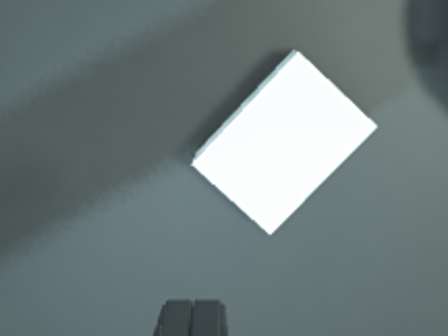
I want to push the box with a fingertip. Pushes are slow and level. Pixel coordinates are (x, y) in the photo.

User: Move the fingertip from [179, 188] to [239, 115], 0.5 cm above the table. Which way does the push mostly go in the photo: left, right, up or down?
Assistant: up

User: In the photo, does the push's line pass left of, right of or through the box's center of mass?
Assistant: Left of it

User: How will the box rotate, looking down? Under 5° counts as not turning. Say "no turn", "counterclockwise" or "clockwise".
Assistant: clockwise
